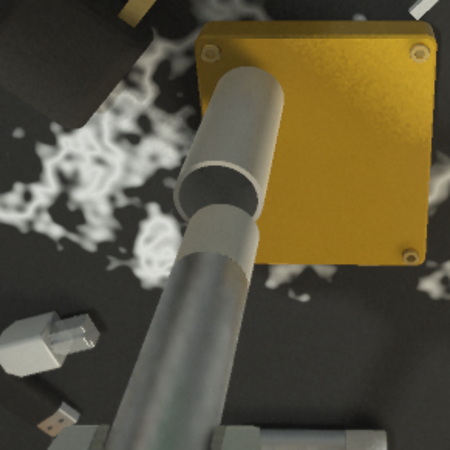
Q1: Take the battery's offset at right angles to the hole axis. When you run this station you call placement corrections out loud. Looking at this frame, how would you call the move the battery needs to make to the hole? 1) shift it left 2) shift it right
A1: 1
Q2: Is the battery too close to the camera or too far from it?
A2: Too far
